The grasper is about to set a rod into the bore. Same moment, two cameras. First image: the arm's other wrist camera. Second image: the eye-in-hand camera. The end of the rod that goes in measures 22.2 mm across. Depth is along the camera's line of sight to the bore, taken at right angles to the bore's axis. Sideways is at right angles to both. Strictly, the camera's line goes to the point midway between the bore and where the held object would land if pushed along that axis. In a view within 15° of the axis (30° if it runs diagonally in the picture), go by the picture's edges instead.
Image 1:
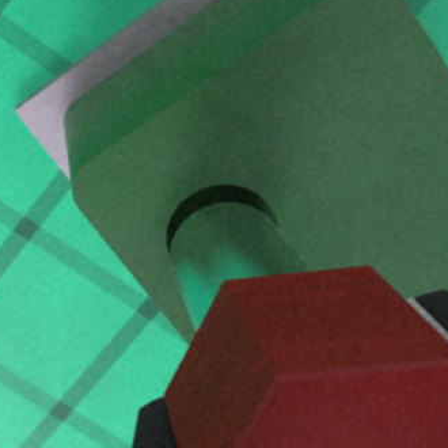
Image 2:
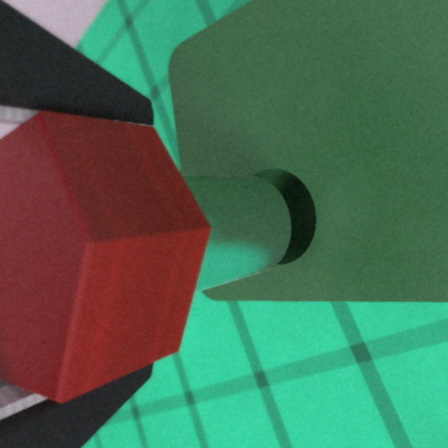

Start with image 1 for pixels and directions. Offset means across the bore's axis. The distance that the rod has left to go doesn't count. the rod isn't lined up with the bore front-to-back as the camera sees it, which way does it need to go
back, away from the camera
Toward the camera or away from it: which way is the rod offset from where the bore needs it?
Toward
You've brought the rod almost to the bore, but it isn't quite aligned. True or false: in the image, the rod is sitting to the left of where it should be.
True
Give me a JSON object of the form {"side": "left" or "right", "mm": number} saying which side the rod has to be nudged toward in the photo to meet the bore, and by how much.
{"side": "right", "mm": 1.2}
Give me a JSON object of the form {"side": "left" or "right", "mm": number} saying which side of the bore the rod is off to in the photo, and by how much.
{"side": "left", "mm": 1.2}
